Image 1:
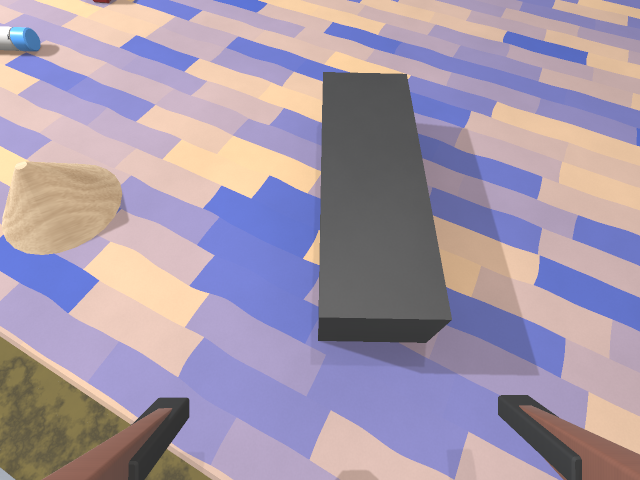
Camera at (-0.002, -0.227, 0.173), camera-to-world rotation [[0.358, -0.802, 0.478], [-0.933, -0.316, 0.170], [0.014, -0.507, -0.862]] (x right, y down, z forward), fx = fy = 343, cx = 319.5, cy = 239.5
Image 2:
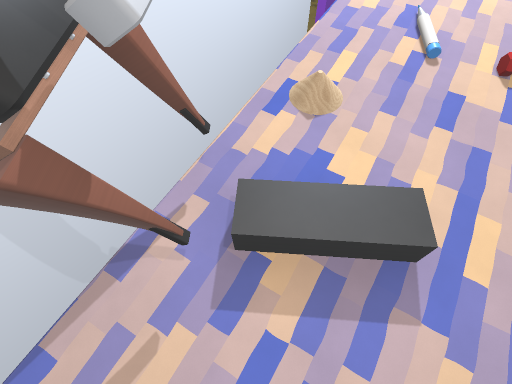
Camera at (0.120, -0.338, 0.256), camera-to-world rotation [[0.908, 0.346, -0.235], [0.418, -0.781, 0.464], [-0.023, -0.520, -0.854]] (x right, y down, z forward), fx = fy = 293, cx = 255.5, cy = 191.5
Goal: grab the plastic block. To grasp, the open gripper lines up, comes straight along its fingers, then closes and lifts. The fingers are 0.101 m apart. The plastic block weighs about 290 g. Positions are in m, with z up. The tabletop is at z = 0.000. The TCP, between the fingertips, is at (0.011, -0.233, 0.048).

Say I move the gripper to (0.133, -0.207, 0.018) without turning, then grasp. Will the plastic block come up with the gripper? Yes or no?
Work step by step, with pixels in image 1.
Open fingertips: (279, 179) and (451, 179)
Their height above the table: 0.018 m
Way in: clear.
The fingers overlap it by 0.024 m from their tips.
Width at the pads: 0.053 m
Once gripped, the pads press on it head-on.
Weight: about 290 g
Center of mass: (368, 190)
The pads can hold that.
Answer: Yes
